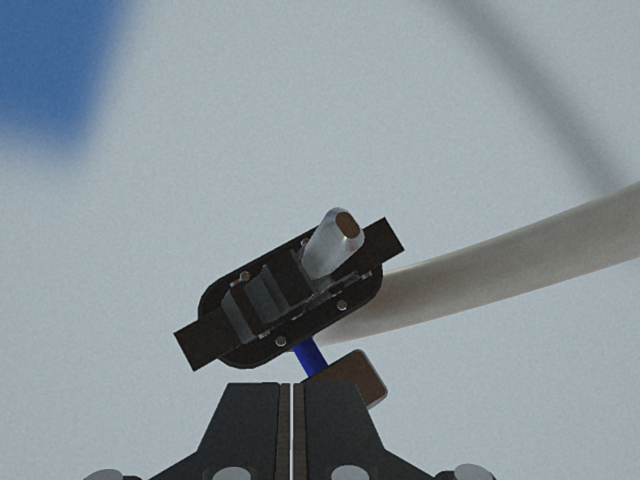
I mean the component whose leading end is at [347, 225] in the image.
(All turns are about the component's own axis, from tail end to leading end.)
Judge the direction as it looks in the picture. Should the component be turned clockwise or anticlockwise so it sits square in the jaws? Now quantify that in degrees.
5.5° clockwise

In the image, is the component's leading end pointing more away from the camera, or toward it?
toward

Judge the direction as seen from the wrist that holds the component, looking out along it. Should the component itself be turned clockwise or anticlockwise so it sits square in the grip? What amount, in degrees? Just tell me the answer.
5.5° anticlockwise
